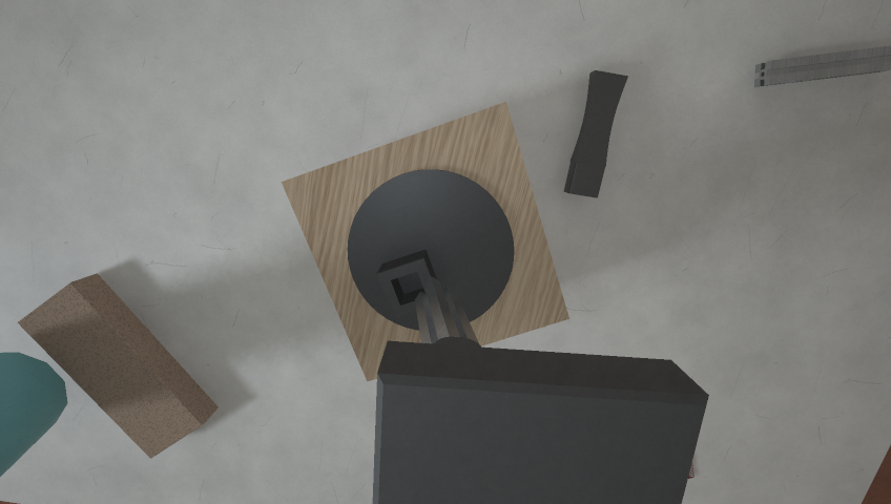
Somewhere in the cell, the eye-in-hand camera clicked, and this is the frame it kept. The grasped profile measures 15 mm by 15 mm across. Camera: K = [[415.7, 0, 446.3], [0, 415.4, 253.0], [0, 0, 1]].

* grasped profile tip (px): x=434, y=295
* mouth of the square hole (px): x=408, y=288
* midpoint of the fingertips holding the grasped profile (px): x=454, y=369
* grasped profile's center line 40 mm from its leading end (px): x=444, y=327
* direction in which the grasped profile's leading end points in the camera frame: [-0.13, -0.24, 0.96]
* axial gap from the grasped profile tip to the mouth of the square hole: 24.3 mm
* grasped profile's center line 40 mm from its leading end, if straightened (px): x=432, y=326
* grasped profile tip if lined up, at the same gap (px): x=404, y=303
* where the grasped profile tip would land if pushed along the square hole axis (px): x=436, y=280

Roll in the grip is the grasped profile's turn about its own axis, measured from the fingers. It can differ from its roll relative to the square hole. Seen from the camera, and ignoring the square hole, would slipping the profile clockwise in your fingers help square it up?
No

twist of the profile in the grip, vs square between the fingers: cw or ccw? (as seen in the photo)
cw

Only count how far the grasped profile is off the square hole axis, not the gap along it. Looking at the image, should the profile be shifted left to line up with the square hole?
Yes

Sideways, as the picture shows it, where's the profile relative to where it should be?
Too far right

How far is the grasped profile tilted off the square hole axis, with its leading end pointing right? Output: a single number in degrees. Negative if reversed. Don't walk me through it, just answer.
-7

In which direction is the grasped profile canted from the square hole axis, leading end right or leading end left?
left

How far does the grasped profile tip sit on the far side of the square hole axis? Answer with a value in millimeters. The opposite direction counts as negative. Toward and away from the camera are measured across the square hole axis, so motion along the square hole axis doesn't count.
-7.7

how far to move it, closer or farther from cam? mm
farther, 7.7 mm
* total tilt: 8°
